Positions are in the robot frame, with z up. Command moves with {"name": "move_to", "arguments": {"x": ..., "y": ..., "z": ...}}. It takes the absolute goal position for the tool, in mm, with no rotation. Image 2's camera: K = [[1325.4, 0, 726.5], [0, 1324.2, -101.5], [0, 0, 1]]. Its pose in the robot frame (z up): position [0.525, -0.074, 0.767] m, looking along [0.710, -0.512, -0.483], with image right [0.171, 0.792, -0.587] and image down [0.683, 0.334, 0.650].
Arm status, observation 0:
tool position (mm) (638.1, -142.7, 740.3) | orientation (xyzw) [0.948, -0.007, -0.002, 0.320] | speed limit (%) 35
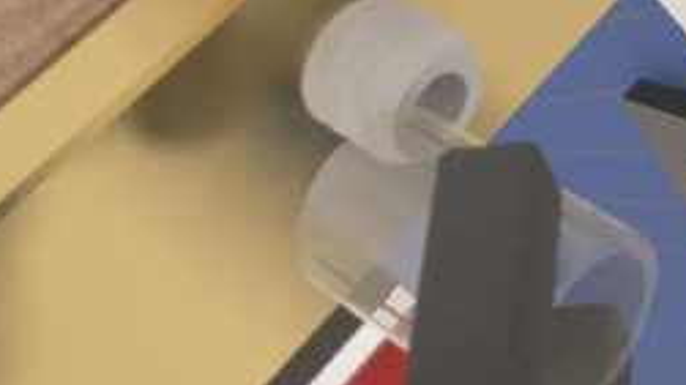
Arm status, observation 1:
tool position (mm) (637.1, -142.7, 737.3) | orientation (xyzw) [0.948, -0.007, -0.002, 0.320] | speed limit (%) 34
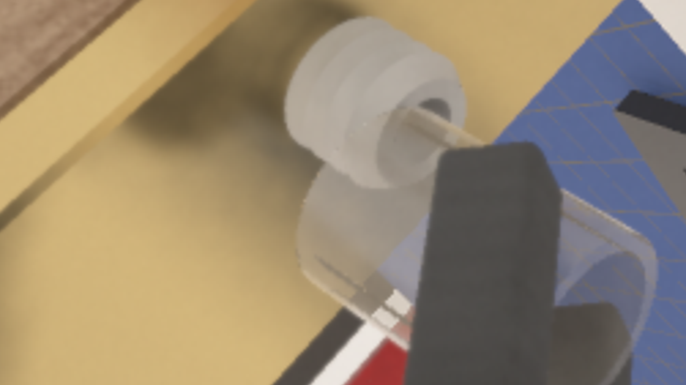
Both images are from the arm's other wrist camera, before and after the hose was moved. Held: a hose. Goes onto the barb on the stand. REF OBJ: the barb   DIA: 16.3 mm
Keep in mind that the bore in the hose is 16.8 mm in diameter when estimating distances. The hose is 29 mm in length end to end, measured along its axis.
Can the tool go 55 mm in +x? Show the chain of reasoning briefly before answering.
Now at (637.1, -142.7, 737.3)
Move by (55.0, 0.0, 0.0)
x: 637.1 + 55.0 = 692.1
y: -142.7 + 0.0 = -142.7
z: 737.3 + 0.0 = 737.3
Final answer: {"name": "move_to", "arguments": {"x": 692.1, "y": -142.7, "z": 737.3}}
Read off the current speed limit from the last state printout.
34%
